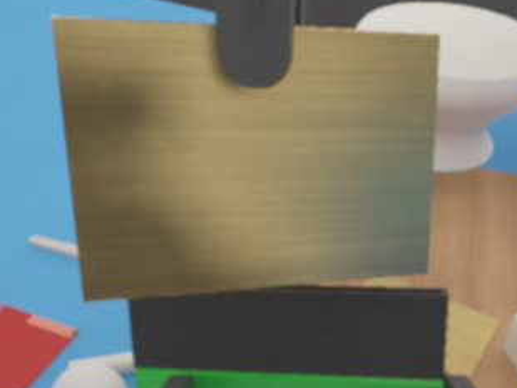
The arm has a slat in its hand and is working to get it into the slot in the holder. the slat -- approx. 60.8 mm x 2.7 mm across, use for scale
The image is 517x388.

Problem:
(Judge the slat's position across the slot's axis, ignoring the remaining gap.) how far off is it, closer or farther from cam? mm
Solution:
closer, 16 mm
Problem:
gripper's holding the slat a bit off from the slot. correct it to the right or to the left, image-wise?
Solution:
to the right
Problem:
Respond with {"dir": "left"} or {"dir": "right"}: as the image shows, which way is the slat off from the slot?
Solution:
{"dir": "left"}
